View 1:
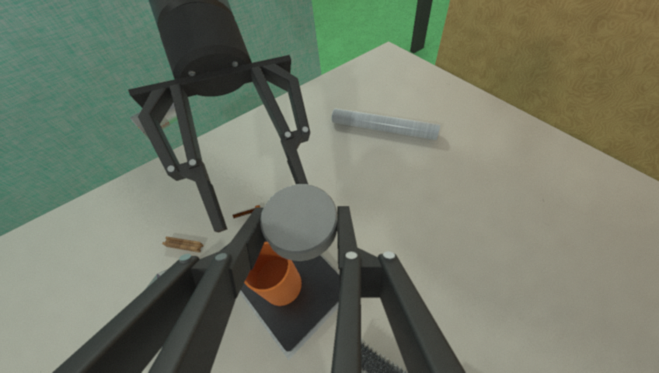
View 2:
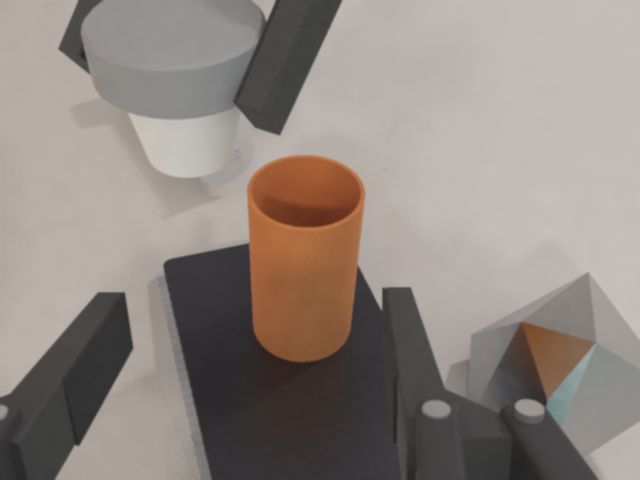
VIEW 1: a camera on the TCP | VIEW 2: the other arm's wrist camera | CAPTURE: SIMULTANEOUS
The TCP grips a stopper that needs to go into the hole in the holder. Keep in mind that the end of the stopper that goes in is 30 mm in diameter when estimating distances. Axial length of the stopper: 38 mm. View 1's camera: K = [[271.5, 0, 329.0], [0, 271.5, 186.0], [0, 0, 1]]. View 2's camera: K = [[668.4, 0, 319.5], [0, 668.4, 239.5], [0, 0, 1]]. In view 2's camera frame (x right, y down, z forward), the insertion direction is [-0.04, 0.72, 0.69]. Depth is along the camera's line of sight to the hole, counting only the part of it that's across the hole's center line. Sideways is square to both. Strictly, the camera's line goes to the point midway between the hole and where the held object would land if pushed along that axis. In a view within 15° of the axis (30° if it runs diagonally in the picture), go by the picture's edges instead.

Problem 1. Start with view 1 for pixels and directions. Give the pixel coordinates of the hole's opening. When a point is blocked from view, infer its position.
(265, 265)
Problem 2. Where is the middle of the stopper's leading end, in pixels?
(306, 241)
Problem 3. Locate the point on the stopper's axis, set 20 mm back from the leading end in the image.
(302, 228)
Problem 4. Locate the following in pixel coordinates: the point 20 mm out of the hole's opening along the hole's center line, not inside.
(257, 256)
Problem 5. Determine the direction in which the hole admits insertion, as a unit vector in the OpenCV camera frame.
[0.04, 0.53, 0.85]
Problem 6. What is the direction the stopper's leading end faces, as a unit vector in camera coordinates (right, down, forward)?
[0.04, 0.54, 0.84]
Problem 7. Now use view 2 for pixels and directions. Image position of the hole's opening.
(306, 190)
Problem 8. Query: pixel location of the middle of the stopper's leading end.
(191, 150)
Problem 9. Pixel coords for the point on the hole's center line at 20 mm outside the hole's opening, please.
(308, 131)
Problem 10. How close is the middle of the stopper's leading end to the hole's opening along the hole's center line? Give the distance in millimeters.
12.0 mm
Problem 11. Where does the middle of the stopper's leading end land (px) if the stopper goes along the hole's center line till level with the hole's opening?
(195, 184)
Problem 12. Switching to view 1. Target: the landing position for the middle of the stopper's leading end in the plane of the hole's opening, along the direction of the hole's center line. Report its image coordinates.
(308, 247)
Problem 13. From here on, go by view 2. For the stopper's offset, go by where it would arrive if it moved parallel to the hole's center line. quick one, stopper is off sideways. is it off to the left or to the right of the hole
to the left
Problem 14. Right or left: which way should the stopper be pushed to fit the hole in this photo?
It should be pushed to the right.
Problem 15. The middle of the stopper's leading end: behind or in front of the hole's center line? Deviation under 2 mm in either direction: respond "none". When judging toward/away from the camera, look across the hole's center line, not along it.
Behind
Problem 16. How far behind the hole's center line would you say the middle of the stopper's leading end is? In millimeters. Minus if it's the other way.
4.1
